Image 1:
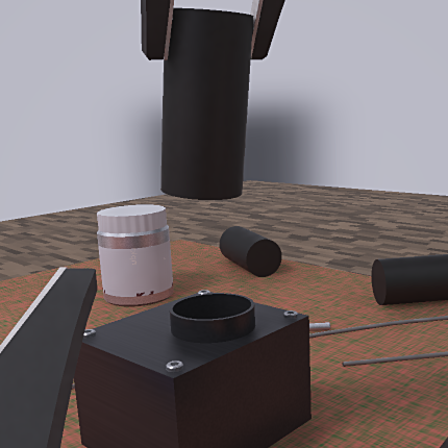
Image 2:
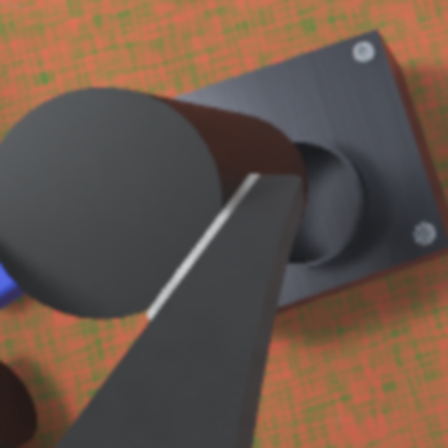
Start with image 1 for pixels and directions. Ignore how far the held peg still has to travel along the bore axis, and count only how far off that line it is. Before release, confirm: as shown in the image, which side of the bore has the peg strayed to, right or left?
Left

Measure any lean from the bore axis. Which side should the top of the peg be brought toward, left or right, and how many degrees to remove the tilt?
Left, 6°

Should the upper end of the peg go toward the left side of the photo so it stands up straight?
Yes

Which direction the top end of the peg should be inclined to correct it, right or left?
It should be inclined to the left.

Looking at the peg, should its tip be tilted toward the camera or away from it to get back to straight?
toward

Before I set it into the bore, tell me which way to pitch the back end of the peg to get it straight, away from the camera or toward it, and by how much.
Away from the camera by 5°

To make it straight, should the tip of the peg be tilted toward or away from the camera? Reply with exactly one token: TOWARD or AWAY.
TOWARD
